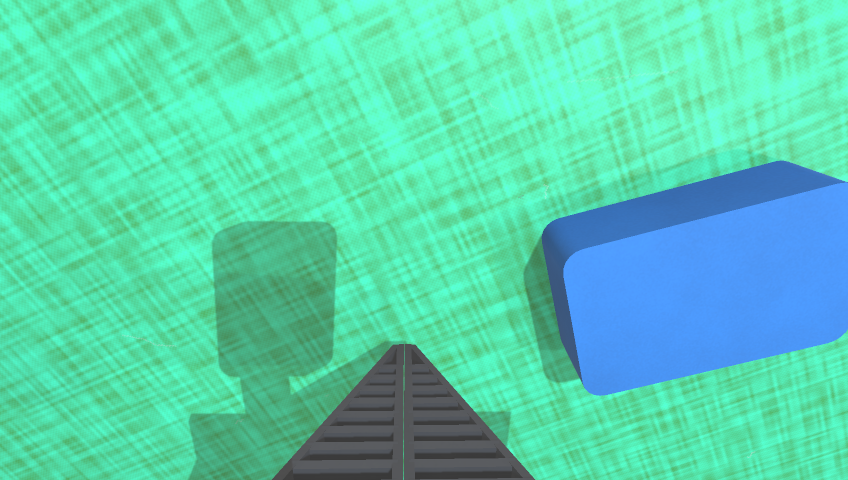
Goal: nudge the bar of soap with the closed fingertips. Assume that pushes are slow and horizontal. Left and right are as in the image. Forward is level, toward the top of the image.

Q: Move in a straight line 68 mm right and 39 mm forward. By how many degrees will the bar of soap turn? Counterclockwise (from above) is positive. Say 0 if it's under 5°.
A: -24

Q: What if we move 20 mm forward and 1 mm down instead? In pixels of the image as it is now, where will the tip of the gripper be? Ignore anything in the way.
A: [403, 297]

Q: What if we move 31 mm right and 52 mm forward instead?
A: [513, 193]
